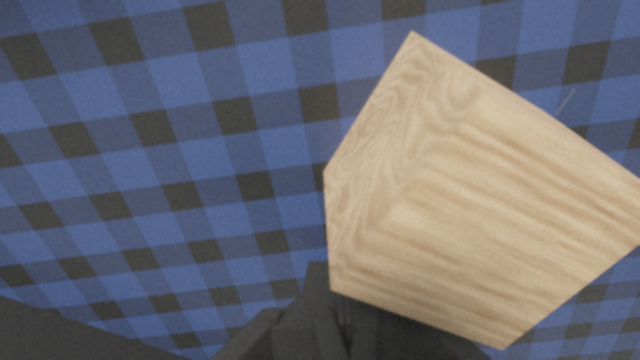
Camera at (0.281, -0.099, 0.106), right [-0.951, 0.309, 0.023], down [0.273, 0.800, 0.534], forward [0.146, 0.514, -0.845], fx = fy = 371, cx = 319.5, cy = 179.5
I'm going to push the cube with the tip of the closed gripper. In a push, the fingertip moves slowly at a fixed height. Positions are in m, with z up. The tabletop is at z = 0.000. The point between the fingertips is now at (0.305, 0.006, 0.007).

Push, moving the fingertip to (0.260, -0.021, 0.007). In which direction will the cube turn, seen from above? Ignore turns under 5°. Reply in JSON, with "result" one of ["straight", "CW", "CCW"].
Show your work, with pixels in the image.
The push goes from (338, 279) to (448, 192).
In the image, it goes mostly right.
The center of mass is at (455, 185). Projected to the push's height, it's at (436, 153).
The push's line passes below the center of mass.
Pushing right, below the center of mass, turns it counterclockwise.
Answer: {"result": "CCW"}

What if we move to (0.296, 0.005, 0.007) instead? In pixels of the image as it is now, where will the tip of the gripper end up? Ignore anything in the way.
(360, 272)
